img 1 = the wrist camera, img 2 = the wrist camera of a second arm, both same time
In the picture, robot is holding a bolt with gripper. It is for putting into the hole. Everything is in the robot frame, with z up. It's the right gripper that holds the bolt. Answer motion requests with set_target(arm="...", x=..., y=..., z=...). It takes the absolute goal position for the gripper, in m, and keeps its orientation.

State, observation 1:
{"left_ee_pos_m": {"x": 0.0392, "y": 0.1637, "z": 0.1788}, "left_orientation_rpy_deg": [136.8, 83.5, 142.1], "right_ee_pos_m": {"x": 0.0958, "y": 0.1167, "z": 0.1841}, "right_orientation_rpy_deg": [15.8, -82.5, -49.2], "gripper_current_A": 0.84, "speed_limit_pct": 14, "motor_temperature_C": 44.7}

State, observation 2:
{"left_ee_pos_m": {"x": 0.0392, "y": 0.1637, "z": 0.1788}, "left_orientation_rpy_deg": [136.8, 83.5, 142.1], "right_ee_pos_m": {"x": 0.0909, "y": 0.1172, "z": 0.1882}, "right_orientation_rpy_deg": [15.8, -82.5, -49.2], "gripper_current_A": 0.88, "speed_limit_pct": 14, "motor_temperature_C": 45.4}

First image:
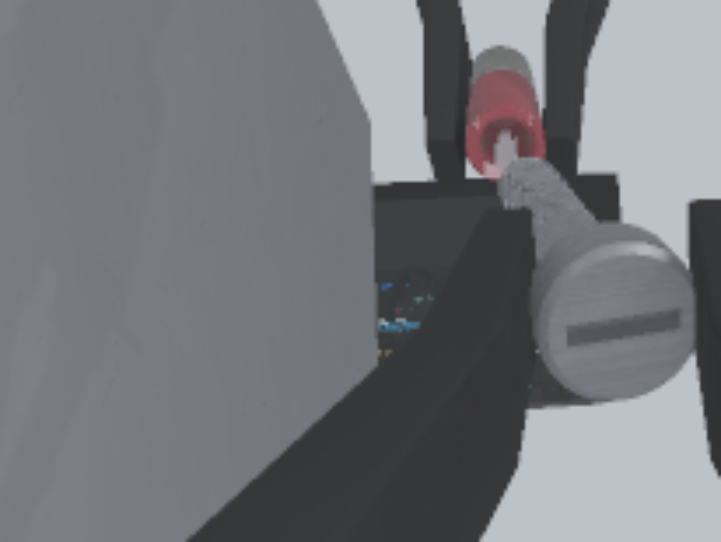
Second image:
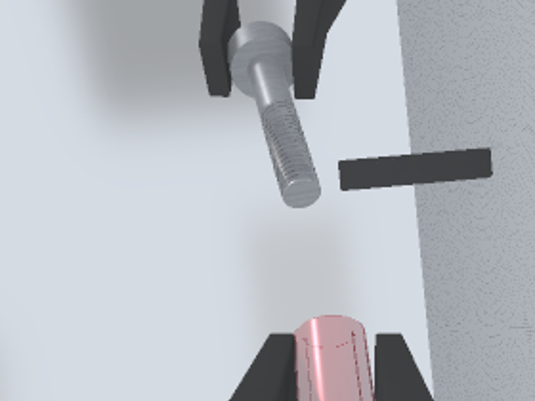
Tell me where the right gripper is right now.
{"x": 0.0909, "y": 0.1172, "z": 0.1882}

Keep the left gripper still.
set_target(arm="left", x=0.0392, y=0.1637, z=0.1788)
